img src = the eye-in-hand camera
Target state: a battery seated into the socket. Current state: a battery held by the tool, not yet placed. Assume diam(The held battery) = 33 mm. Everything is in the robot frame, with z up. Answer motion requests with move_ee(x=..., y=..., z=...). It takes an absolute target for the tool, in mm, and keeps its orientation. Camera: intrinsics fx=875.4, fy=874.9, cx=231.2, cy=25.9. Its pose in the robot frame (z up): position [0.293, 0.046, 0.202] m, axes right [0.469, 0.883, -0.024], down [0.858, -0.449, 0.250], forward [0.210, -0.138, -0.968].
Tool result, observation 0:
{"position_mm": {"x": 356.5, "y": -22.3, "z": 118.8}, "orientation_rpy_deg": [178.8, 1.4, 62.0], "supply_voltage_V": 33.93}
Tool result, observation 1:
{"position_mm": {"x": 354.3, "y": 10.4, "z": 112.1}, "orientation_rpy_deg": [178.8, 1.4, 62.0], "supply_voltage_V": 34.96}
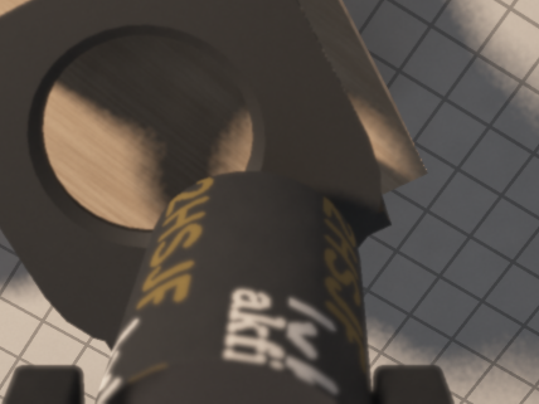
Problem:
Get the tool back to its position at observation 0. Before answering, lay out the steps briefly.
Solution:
Now at {"x": 354.3, "y": 10.4, "z": 112.1}
Move by {"x": 2.2, "y": -32.7, "z": 6.7}
x: 354.3 + 2.2 = 356.5
y: 10.4 - 32.7 = -22.3
z: 112.1 + 6.7 = 118.8
Final answer: move_ee(x=356.5, y=-22.3, z=118.8)
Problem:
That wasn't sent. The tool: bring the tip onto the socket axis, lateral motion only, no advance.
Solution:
move_ee(x=331.1, y=3.2, z=112.1)
